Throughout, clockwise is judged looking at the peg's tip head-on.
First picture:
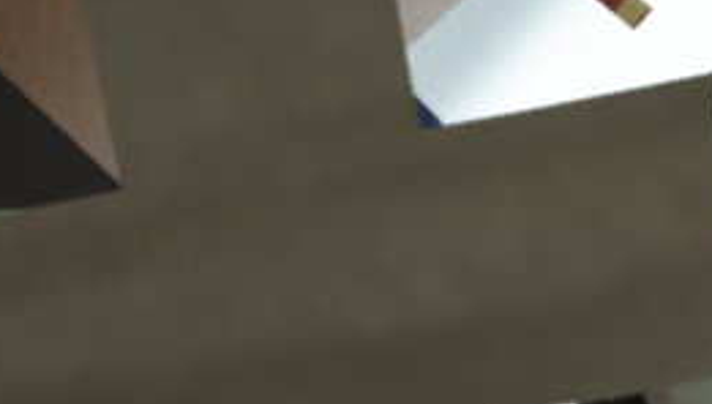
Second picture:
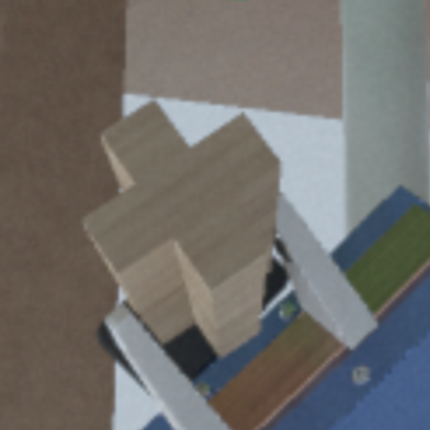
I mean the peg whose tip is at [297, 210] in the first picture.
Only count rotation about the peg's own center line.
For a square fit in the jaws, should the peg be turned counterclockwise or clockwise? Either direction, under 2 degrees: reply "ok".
counterclockwise
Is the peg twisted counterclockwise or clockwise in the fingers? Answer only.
clockwise
